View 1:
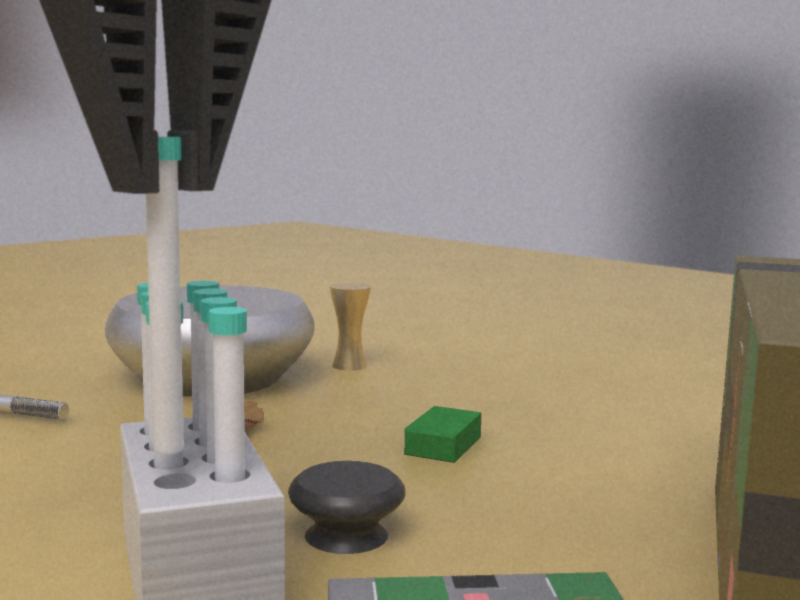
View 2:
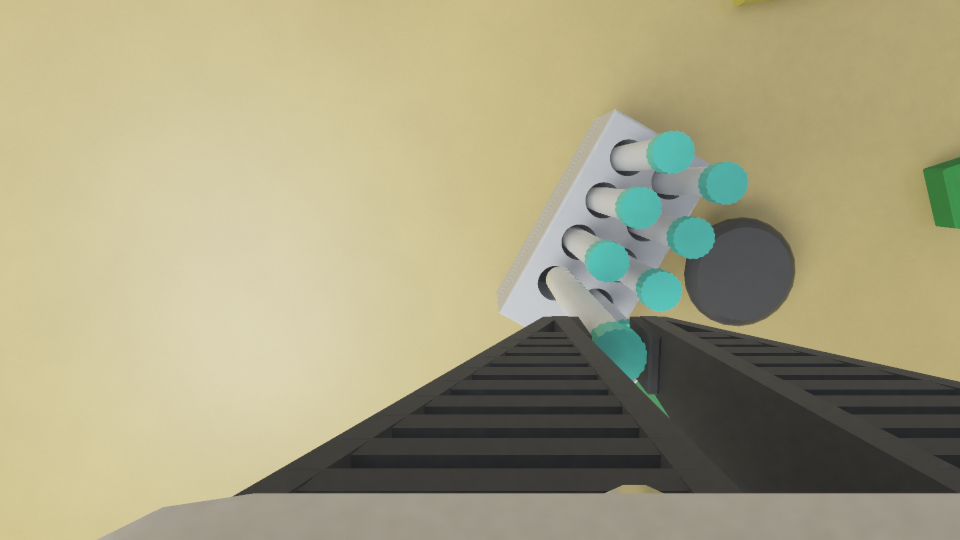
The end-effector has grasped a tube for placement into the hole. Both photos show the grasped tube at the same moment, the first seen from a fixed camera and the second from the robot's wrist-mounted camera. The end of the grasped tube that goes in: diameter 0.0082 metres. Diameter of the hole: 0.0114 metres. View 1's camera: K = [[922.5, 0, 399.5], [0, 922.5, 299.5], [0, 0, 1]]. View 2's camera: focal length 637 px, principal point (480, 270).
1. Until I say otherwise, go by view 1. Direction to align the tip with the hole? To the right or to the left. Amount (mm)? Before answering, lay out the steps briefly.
Tip at (168, 449), hole at (175, 481)
Gap along the axis ≈ 8.4 mm
Pushed straight in, it lands at (169, 478)
Its miss has a component of 5.5 px to the left
Scale that way ≈ 3.72 px/mm
Offset = 5.5 / 3.72 = 1.5 mm
=> 1.5 mm right
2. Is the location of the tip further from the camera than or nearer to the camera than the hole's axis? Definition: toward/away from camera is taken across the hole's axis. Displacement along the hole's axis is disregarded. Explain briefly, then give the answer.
Tip at (168, 449), hole at (175, 481)
Gap along the axis ≈ 8.4 mm
Pushed straight in, it lands at (169, 478)
Its miss has a component of 3.1 px further from the camera
Scale that way ≈ 1.33 px/mm
Offset = 3.1 / 1.33 = 2.3 mm
=> Further
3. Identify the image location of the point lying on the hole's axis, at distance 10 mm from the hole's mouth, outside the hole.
(174, 446)
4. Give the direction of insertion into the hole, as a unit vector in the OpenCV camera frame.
[-0.02, 0.98, 0.18]
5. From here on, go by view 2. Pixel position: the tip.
(559, 279)
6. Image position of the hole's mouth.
(555, 283)
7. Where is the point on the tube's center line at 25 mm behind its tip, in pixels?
(570, 294)
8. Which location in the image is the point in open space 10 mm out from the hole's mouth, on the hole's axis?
(559, 288)
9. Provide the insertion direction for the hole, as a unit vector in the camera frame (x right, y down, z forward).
[0.00, -0.15, 0.99]
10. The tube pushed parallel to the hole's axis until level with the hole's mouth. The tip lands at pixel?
(555, 274)
